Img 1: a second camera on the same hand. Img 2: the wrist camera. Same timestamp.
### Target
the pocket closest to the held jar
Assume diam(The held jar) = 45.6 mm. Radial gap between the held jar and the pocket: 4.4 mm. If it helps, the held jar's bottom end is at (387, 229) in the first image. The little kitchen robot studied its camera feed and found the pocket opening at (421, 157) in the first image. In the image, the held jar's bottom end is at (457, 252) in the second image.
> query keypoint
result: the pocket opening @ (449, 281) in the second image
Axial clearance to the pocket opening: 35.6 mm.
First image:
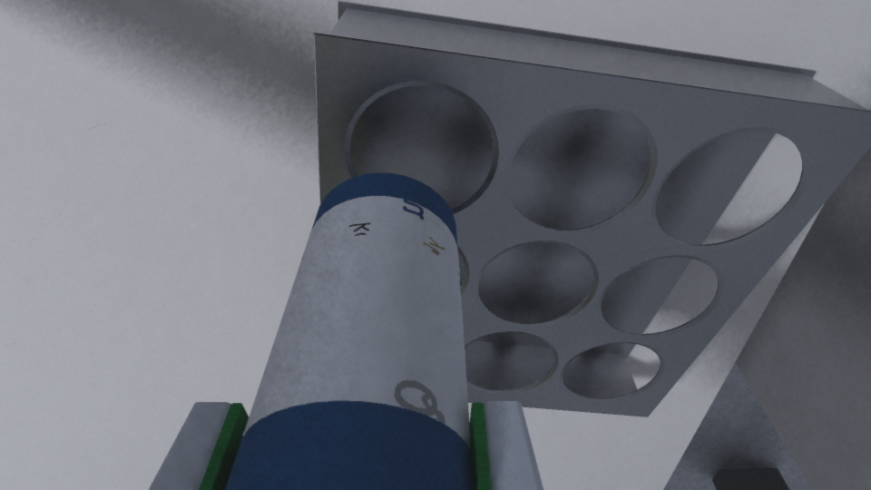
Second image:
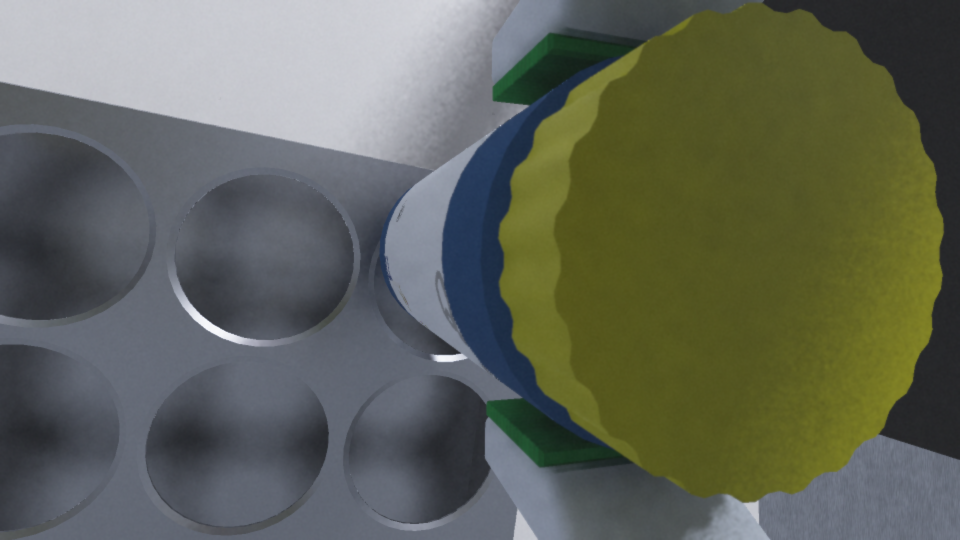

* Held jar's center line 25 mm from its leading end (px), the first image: (380, 283)
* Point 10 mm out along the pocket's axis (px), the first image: (420, 171)
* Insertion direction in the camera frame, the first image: [0.01, -0.64, 0.77]
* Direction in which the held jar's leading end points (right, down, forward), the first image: [0.00, -0.64, 0.77]
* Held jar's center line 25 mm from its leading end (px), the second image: (484, 252)
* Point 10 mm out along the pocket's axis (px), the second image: (457, 283)
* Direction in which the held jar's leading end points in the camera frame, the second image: [-0.30, -0.04, 0.95]
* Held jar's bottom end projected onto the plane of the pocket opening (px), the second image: (431, 252)
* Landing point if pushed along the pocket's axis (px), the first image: (395, 173)
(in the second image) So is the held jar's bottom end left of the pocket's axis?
Yes
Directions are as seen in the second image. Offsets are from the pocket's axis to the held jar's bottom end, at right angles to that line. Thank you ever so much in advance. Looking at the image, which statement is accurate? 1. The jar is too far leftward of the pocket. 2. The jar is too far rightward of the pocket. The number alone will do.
1
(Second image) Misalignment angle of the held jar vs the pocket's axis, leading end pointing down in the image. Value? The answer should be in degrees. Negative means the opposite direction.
-0.7
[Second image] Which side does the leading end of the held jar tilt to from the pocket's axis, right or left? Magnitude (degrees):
0.3 deg right
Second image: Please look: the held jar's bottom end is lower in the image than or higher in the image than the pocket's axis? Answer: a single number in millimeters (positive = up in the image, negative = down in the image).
+10.5
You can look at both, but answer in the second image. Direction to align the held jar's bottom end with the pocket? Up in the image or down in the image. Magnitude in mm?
10.5 mm down
